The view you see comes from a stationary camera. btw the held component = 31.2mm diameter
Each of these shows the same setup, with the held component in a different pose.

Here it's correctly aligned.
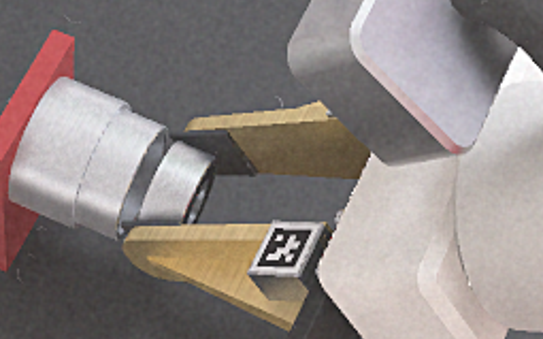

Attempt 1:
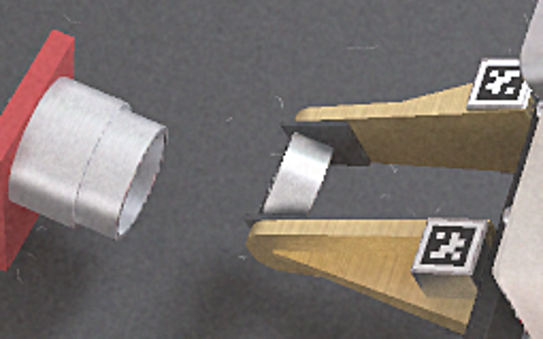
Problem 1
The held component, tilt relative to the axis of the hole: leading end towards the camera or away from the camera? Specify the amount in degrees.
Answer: 8.2° towards
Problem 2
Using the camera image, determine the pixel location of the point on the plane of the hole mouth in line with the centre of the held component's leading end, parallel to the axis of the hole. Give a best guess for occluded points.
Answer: (164, 135)
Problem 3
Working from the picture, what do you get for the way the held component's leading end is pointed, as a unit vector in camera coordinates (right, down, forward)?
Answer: [-0.92, -0.38, 0.11]
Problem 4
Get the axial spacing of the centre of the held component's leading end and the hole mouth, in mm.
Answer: 34.2

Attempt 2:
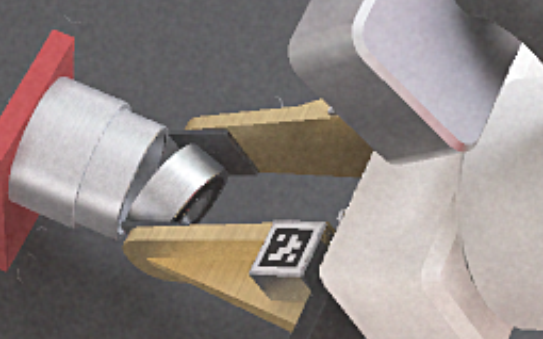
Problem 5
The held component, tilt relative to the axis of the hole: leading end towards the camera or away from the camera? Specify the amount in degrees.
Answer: 4.5° away
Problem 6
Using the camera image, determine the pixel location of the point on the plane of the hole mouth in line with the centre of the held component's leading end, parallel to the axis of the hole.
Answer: (142, 178)
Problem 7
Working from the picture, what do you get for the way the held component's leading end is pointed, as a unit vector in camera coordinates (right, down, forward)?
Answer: [-0.73, -0.61, 0.31]
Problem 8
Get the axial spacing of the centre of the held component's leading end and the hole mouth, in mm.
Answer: 5.9

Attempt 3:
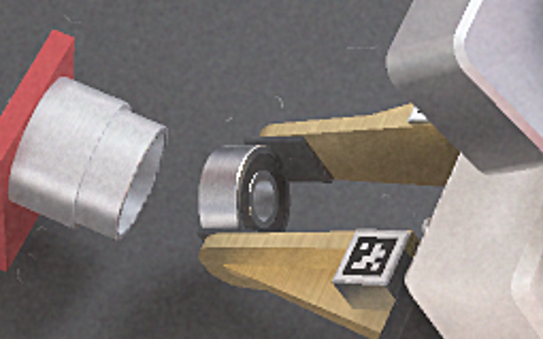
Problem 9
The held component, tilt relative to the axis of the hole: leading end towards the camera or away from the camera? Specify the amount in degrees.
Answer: 25.7° away
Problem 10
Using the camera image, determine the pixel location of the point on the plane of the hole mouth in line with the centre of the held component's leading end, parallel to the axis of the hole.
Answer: (152, 167)
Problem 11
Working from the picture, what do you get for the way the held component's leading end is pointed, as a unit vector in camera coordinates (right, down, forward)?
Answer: [-0.80, 0.02, 0.60]
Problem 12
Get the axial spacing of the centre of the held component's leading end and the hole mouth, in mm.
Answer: 23.8

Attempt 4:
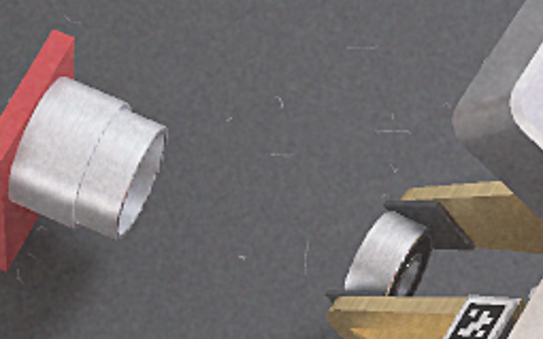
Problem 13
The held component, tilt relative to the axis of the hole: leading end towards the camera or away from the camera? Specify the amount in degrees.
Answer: 11.5° away
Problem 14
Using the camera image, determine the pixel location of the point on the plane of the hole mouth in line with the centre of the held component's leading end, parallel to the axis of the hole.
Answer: (151, 167)
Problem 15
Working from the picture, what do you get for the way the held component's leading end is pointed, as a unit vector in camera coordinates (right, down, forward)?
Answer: [-0.81, -0.39, 0.44]
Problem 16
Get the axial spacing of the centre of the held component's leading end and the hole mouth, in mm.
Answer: 67.6

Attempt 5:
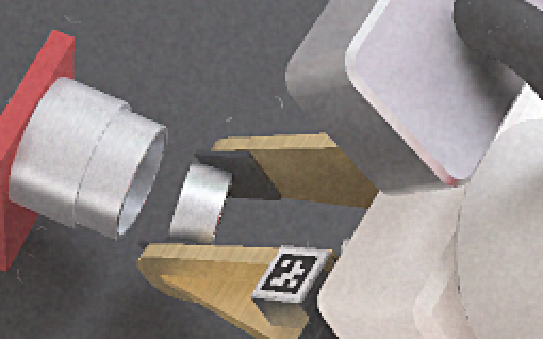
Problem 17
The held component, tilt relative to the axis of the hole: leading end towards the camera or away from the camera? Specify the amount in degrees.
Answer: 6.3° towards
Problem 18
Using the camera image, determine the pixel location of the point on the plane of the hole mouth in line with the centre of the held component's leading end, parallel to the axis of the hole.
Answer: (135, 195)
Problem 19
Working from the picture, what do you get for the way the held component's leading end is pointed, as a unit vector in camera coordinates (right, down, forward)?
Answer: [-0.95, -0.29, 0.14]
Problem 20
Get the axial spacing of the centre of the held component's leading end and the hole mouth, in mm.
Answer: 13.1

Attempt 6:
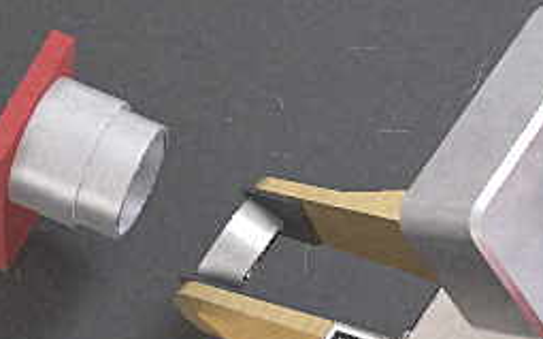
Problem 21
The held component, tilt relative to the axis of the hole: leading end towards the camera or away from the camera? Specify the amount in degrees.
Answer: 3.5° towards
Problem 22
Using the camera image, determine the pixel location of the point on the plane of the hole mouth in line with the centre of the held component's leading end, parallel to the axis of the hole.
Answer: (133, 205)
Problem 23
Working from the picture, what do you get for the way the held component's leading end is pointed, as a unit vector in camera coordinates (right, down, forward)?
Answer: [-0.81, -0.56, 0.19]
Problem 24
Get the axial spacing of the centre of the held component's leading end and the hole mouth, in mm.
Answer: 27.0

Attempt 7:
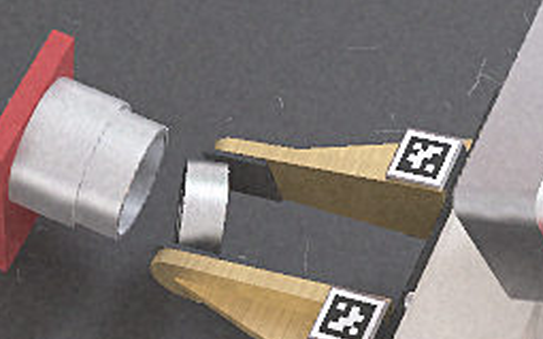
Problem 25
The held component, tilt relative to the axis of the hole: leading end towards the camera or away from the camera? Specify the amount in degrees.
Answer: 12.1° towards
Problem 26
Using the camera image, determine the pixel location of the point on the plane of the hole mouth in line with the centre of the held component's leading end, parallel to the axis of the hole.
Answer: (140, 194)
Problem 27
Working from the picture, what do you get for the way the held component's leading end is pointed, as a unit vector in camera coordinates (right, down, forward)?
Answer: [-0.99, -0.13, 0.03]
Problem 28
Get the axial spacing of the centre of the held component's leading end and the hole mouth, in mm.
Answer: 12.4
